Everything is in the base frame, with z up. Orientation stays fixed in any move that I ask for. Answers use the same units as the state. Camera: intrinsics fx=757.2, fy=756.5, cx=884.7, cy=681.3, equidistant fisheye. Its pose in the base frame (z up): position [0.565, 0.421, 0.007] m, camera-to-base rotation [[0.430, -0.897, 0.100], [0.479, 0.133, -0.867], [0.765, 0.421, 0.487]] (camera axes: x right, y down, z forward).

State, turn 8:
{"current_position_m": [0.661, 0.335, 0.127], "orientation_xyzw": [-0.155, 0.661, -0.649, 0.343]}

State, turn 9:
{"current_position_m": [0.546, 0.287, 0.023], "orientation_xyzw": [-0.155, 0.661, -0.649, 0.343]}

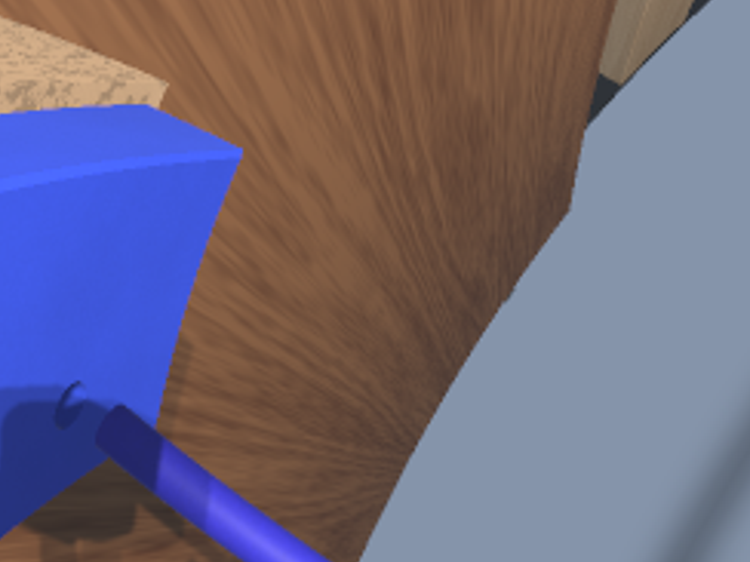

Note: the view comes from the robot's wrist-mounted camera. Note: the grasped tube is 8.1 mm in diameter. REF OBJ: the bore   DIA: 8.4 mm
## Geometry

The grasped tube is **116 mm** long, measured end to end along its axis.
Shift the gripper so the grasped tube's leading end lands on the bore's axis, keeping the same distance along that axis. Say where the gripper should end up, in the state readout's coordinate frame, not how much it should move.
[0.545, 0.288, 0.023]
